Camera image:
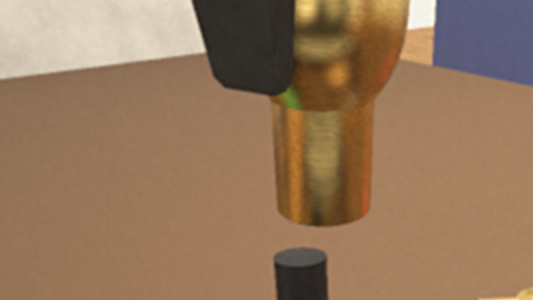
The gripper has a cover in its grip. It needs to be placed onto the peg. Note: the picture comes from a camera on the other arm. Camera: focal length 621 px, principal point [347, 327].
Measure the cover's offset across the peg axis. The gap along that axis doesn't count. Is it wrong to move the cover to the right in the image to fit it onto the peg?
Yes
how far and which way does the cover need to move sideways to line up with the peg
5 mm left
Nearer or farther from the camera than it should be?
nearer
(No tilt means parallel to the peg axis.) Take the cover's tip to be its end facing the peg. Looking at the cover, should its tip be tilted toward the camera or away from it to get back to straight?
toward
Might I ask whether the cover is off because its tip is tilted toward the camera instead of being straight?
No
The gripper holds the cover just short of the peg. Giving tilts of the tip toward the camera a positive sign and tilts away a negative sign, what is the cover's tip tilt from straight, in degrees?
-8°
